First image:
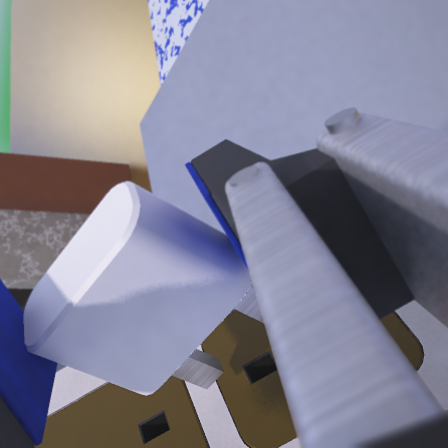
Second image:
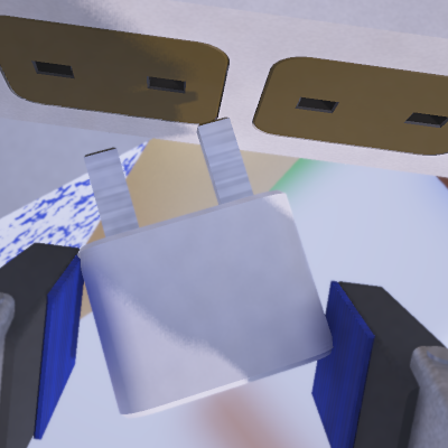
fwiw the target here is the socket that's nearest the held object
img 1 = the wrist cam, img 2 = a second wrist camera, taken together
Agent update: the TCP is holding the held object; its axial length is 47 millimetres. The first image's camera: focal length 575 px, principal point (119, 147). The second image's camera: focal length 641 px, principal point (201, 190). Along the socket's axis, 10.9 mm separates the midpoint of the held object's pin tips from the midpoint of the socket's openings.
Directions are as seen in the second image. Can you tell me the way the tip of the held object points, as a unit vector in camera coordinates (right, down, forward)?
[-0.29, -0.95, 0.15]
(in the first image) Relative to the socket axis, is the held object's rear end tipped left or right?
left
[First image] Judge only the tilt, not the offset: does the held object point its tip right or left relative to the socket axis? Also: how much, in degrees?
right, 23°
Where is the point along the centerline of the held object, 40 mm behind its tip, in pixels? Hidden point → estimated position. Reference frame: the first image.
(102, 277)
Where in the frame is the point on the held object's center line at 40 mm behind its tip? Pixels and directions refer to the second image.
(217, 344)
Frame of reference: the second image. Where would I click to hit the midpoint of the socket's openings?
(110, 77)
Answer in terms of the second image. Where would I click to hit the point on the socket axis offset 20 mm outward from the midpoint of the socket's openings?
(92, 174)
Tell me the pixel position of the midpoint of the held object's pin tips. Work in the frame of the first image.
(244, 343)
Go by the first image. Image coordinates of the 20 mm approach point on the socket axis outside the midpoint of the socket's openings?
(273, 300)
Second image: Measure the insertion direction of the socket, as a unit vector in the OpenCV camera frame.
[0.12, -0.95, 0.30]
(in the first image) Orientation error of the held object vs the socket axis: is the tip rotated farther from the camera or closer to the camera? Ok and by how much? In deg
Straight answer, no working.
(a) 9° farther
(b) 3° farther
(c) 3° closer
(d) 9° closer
d
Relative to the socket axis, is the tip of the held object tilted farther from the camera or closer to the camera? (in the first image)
closer
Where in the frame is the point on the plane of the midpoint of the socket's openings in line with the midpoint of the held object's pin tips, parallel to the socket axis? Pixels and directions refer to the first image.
(260, 365)
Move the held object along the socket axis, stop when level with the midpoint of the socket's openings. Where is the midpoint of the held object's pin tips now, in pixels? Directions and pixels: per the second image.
(164, 85)
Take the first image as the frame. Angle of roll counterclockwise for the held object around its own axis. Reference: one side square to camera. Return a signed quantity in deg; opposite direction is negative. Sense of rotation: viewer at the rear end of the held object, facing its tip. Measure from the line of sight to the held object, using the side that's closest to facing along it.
-32
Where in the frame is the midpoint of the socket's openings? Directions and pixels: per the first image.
(300, 344)
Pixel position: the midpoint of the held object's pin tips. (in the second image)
(156, 137)
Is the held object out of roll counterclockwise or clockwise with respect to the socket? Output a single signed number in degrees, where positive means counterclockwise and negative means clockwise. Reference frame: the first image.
0
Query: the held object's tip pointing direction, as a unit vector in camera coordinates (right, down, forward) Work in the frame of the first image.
[0.80, 0.46, 0.38]
